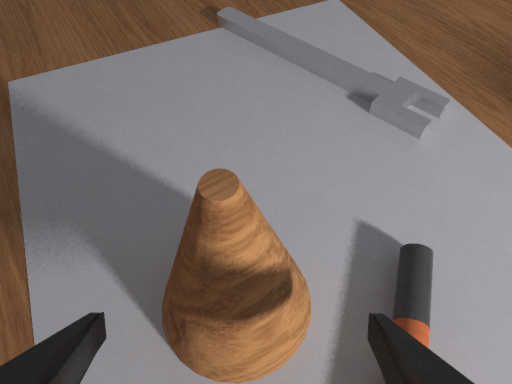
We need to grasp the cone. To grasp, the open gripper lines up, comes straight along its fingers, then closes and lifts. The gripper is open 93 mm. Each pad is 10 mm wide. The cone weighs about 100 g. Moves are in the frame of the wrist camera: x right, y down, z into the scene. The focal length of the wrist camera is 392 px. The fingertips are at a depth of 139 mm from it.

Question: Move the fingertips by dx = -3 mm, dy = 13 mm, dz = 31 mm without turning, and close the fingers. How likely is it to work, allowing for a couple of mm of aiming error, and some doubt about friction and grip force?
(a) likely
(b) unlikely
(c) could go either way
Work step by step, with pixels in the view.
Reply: Open fingertips: (125, 329) and (340, 330)
Their height above the table: 19 mm
Way in: clear.
The fingers overlap it by 13 mm from their tips.
They meet a corner or a slope.
That's too steep for friction to hold.
Answer: b

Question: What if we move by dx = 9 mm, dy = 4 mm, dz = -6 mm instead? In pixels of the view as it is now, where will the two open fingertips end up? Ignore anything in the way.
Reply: (124, 343) and (399, 344)
